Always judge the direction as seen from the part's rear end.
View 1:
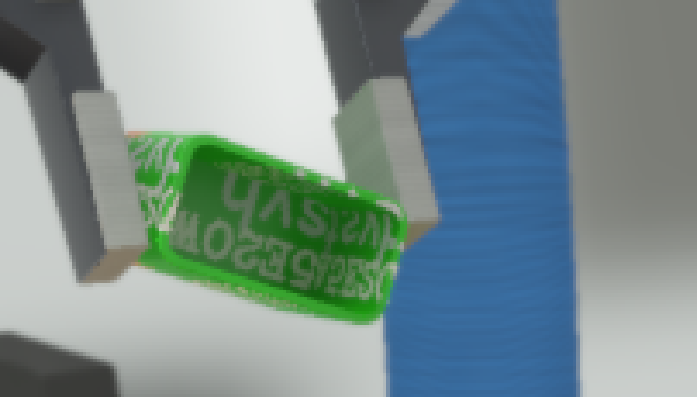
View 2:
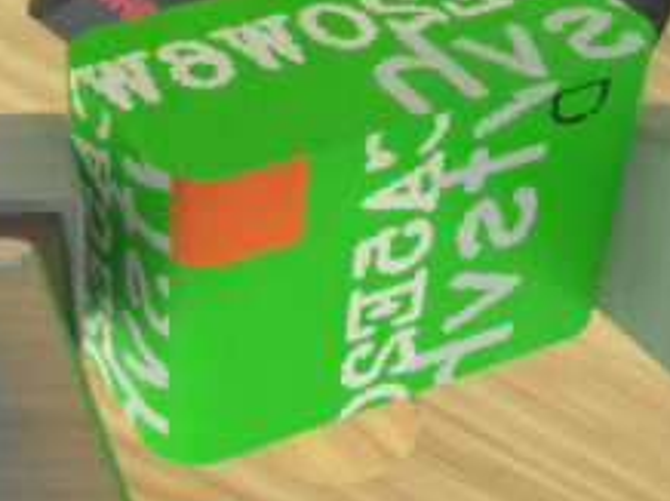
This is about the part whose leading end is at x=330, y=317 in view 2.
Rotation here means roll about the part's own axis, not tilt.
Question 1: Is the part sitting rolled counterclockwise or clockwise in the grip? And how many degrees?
21.6 deg counterclockwise
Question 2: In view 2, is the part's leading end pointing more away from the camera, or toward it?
Away
